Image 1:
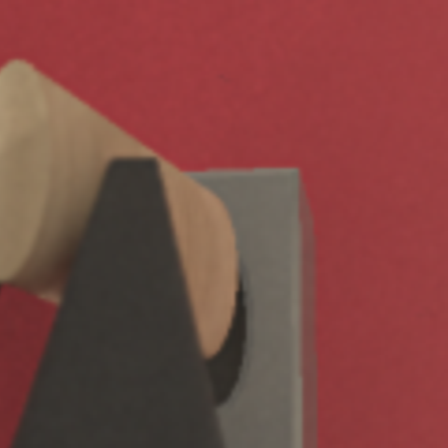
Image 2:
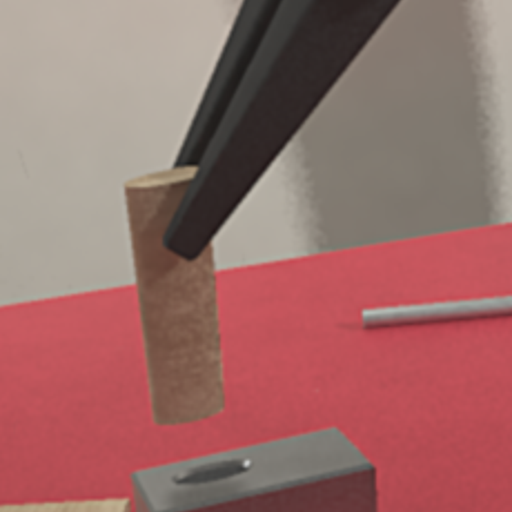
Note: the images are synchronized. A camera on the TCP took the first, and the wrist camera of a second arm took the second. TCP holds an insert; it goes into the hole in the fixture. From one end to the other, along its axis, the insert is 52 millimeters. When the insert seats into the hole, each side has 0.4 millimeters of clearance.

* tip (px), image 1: (207, 274)
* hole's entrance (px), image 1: (213, 324)
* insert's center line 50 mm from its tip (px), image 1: (21, 174)
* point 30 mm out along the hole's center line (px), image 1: (180, 287)
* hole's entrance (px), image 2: (212, 472)
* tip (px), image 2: (189, 414)
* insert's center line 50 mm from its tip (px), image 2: (167, 189)
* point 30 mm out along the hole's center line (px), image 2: (197, 342)
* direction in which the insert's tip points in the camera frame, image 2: [0.09, 0.76, 0.65]
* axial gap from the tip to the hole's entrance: 14.4 mm
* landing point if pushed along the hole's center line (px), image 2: (196, 473)
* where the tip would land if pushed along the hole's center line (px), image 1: (221, 292)

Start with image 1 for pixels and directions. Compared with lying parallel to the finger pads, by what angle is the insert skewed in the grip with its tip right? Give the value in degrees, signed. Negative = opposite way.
10

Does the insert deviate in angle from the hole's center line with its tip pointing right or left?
right

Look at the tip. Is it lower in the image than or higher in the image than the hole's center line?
higher

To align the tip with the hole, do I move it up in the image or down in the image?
down

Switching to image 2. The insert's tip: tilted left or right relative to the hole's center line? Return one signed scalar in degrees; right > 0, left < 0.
-1

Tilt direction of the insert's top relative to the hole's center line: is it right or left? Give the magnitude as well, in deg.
right, 1°
